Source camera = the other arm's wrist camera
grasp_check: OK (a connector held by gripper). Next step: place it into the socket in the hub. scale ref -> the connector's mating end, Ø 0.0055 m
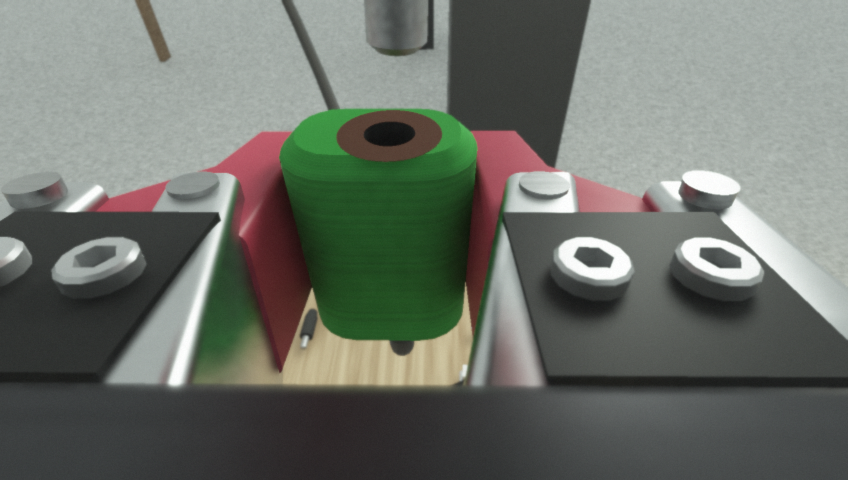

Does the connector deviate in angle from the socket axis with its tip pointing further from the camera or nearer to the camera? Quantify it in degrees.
Nearer, 1 degree
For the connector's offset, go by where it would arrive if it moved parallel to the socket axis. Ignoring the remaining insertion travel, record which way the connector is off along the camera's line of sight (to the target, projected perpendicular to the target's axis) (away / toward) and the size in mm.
Toward, 2 mm
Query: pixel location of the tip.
(396, 49)
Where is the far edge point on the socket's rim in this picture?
(389, 121)
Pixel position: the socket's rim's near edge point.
(389, 146)
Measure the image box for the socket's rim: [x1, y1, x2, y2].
[363, 121, 415, 146]
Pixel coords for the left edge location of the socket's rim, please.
(363, 134)
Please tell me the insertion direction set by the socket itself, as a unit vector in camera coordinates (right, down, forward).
[0.01, 0.75, 0.66]
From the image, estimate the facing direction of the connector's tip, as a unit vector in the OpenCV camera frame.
[-0.02, 0.77, 0.64]
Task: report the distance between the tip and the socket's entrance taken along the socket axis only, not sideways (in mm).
10 mm
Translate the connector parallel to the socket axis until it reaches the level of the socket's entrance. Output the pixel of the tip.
(400, 142)
